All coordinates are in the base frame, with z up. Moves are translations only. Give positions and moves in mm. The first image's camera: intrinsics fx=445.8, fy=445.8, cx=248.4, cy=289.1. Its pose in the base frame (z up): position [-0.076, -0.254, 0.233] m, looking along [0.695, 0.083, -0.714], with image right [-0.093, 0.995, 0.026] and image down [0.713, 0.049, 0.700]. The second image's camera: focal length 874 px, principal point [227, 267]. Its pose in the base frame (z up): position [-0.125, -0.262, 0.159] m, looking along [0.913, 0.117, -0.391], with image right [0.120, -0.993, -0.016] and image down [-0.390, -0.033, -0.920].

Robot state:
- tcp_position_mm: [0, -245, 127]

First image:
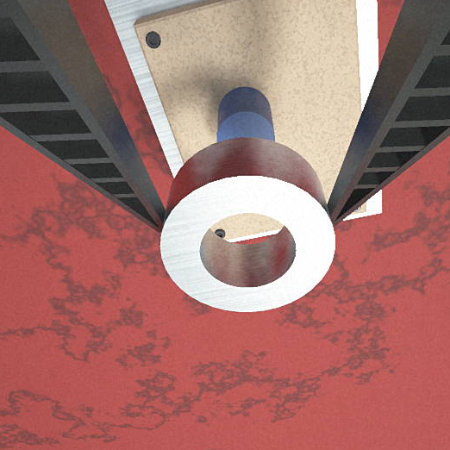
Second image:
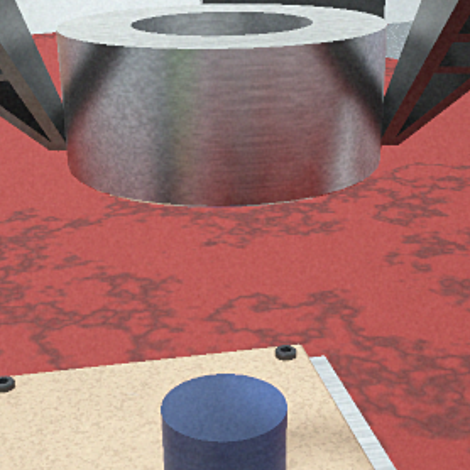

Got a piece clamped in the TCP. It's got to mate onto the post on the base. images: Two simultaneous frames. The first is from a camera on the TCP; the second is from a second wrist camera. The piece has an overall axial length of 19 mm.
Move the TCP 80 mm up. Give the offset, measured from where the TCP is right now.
[0, 0, 80]
